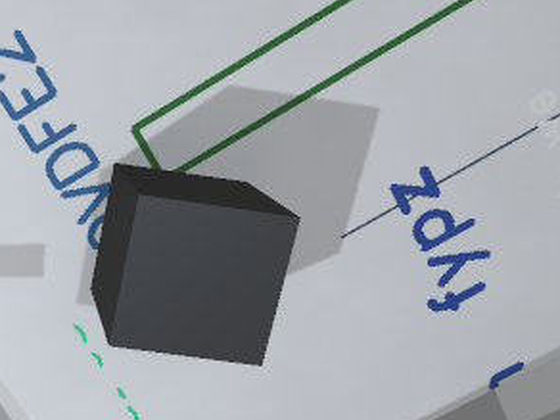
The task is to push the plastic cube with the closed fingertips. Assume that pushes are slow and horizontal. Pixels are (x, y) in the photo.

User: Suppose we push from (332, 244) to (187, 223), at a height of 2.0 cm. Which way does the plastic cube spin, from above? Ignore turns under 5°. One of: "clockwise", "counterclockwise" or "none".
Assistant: counterclockwise

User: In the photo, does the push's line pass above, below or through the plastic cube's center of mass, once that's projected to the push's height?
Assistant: Above it
